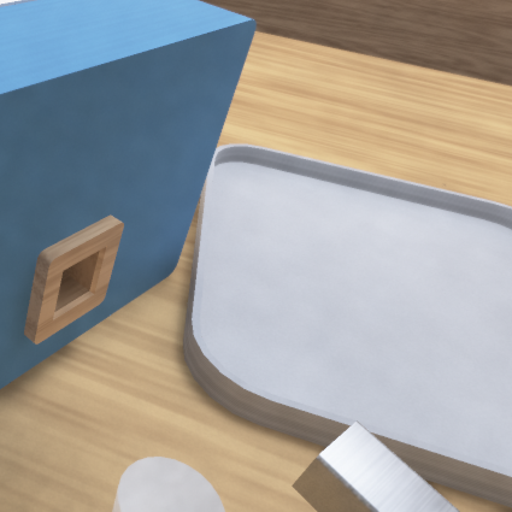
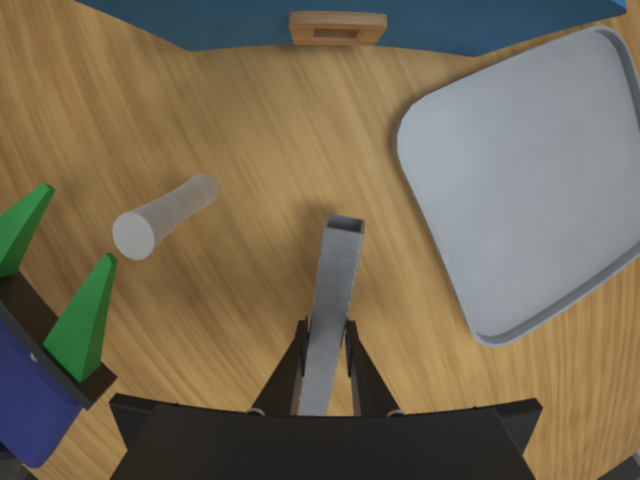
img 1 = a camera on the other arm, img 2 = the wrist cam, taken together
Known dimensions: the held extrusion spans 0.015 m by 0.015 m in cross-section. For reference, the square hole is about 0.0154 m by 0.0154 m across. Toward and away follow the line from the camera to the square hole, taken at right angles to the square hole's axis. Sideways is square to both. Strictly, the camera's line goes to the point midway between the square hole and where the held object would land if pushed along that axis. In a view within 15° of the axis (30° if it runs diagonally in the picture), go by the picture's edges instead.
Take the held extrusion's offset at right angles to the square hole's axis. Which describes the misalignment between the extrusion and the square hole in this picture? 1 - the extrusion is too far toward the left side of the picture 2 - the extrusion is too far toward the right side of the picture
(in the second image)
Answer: 2

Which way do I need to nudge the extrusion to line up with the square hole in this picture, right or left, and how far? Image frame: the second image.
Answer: Left, 4.0 mm

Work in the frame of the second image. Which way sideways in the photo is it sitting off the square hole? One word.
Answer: right

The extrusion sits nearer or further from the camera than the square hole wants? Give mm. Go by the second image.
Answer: Further, 2.0 mm.

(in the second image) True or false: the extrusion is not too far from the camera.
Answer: False

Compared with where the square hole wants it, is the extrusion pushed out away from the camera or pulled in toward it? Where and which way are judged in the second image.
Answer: Pushed out

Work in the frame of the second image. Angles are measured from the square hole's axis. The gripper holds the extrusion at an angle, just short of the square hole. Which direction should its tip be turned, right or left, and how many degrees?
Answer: Left, 7 degrees

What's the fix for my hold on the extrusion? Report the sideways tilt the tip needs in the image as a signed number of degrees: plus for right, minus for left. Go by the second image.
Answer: -7°

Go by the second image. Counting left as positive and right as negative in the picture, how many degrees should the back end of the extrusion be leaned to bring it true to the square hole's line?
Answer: -7°

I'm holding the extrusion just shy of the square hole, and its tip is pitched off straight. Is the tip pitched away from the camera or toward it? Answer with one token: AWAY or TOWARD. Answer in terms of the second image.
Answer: TOWARD
